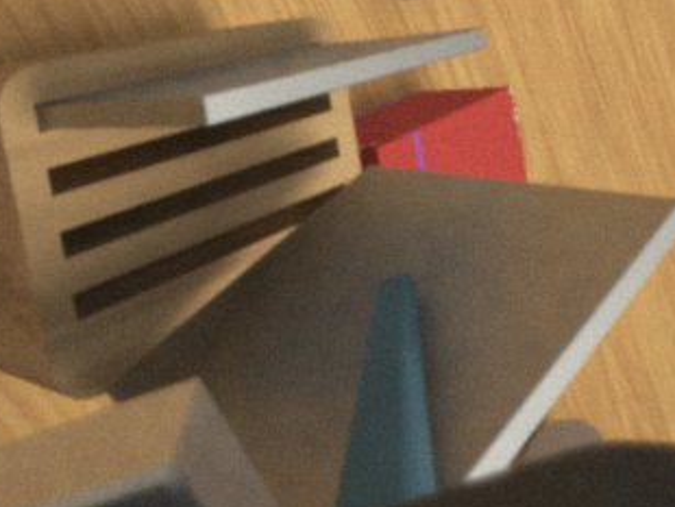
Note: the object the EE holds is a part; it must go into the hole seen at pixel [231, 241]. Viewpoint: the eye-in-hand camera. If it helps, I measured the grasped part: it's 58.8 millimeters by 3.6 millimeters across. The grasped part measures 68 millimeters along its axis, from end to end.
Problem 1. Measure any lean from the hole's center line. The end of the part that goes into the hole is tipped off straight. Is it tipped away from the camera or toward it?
away
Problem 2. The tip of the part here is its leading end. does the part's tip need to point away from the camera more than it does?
no
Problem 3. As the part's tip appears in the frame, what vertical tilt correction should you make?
Tip tilted down
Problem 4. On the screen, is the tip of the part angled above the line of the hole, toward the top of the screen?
Yes
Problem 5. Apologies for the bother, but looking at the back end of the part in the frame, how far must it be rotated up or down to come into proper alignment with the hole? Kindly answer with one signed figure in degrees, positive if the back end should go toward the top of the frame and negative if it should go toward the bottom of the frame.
+5°
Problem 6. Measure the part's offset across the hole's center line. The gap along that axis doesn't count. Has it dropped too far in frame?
Yes
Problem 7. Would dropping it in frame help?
No
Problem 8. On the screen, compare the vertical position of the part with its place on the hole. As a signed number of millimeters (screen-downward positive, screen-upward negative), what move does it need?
-4.6 mm
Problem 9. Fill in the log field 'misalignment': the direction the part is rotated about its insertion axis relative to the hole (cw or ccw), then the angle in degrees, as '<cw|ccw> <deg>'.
ccw 20
